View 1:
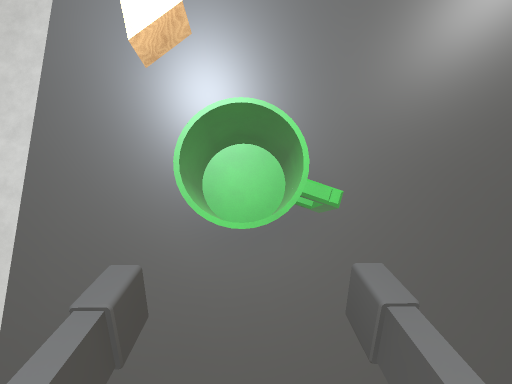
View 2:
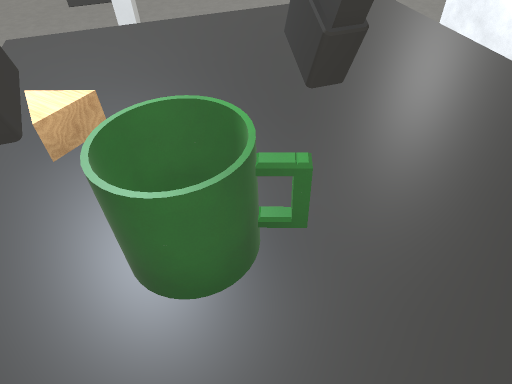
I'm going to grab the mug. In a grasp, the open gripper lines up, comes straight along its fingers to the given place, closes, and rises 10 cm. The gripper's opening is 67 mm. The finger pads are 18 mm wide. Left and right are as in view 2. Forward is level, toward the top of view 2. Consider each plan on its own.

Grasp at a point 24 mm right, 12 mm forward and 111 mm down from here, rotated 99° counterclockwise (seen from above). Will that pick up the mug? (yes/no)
no

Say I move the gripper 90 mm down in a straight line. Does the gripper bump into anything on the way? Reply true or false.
false

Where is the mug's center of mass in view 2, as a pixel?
(196, 204)

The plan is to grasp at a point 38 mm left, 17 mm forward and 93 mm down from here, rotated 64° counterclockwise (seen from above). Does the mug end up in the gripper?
Yes.

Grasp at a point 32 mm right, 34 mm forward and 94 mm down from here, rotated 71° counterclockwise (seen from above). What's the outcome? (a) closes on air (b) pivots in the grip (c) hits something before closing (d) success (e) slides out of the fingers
d

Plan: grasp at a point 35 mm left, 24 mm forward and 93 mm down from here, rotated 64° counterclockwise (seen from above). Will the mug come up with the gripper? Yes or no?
Yes

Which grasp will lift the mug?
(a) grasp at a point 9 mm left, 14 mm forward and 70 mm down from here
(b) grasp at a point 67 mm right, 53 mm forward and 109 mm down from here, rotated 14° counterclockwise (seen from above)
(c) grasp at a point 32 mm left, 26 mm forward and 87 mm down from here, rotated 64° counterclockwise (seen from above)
(c)

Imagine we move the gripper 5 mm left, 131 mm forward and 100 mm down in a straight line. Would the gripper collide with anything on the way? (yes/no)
yes

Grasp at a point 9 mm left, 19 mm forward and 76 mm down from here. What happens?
A finger catches its edge, and pushes it aside.

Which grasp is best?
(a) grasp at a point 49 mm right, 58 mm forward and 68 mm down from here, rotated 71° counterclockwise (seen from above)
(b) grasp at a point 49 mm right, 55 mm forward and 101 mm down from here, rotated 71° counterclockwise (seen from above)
(b)

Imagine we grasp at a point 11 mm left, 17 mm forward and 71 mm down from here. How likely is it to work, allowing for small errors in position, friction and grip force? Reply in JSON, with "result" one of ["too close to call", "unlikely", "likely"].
{"result": "unlikely"}

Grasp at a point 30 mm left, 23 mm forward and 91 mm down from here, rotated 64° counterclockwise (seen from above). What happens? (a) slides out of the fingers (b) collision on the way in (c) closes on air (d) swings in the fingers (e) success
e

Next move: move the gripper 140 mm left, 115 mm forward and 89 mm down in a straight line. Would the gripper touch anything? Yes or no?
Yes

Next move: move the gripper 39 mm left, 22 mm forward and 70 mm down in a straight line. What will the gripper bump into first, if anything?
The mug
